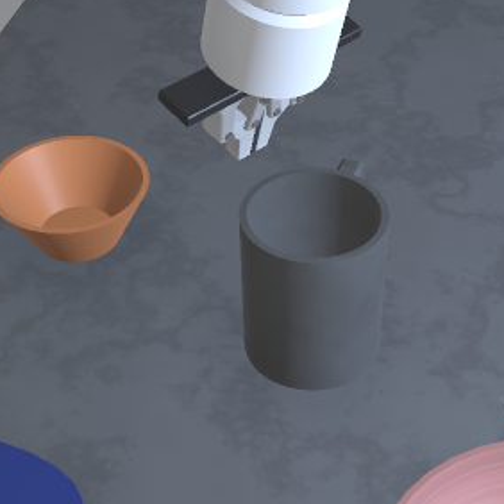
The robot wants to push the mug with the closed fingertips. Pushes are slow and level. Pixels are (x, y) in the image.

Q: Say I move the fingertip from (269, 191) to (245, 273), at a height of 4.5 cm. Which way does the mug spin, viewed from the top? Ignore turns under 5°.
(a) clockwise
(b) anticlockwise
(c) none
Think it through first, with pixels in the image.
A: In the image, it goes mostly down.
The center of mass is at (317, 280). Projected to the push's height, it's at (317, 267).
The push's line passes left of the center of mass.
Pushing down, left of the center of mass, turns it counterclockwise.
Answer: b
